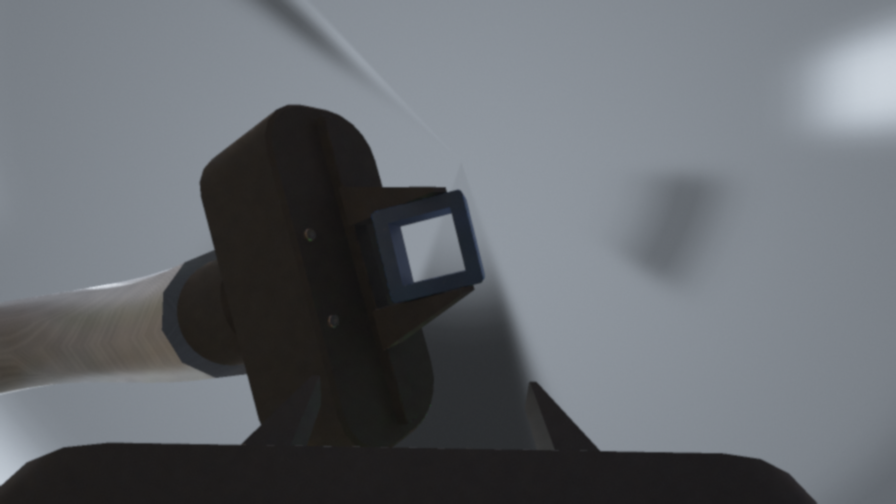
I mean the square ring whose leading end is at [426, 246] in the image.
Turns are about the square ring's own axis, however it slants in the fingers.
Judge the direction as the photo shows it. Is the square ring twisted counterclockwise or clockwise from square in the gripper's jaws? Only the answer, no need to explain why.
clockwise

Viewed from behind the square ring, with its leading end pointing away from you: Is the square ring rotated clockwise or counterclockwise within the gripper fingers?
counterclockwise

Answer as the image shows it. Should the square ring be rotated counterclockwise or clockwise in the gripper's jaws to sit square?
counterclockwise

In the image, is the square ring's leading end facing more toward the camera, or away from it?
toward
